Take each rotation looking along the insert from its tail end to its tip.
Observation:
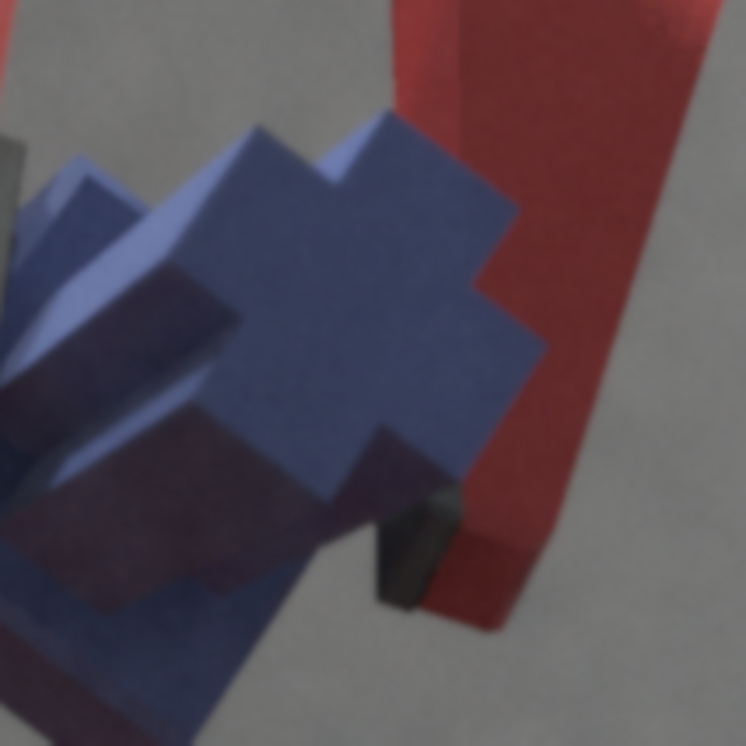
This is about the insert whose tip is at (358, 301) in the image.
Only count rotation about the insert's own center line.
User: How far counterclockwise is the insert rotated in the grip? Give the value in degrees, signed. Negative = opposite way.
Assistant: +18
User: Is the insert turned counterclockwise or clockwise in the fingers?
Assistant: Counterclockwise
